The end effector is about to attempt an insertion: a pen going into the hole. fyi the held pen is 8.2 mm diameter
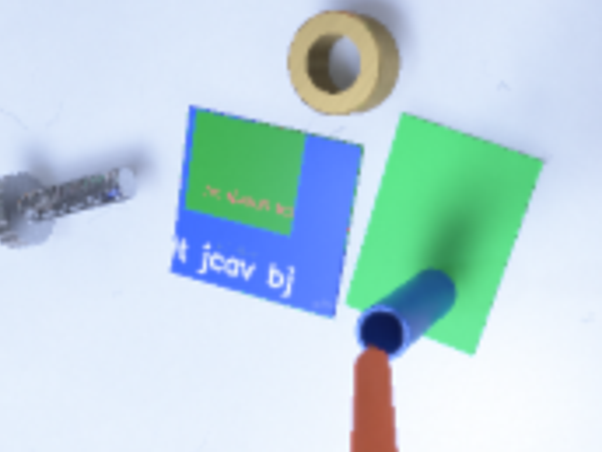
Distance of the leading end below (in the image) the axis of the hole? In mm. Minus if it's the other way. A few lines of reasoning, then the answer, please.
Leading end at (372, 346), hole at (382, 333)
Gap along the axis ≈ 5.3 mm
Pushed straight in, it lands at (379, 340)
Its miss has a component of 6.7 px down in the image
Scale that way ≈ 3.97 px/mm
Offset = 6.7 / 3.97 = 1.7 mm
Final answer: +1.7

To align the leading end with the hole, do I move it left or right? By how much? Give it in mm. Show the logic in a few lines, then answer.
Leading end at (372, 346), hole at (382, 333)
Gap along the axis ≈ 5.3 mm
Pushed straight in, it lands at (379, 340)
Its miss has a component of 2.8 px left
Scale that way ≈ 3.93 px/mm
Offset = 2.8 / 3.93 = 0.7 mm
Final answer: 0.7 mm right

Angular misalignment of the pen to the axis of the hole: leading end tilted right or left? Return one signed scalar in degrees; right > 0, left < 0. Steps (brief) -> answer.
Leading end at (372, 346)
50 mm back along its center line: (373, 419)
If it were straight, that would be at (285, 418)
The difference has a component of 83.6 px right
At about 5.04 px/mm, that's 83.6 / 5.04 = 16.6 mm
Its back end leans asin(16.6 / 50) = 19° that way, so its leading end points left
Final answer: -19
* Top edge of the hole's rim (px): (382, 310)
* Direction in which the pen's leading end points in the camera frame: [0.00, -0.24, 0.97]
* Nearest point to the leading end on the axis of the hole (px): (375, 339)
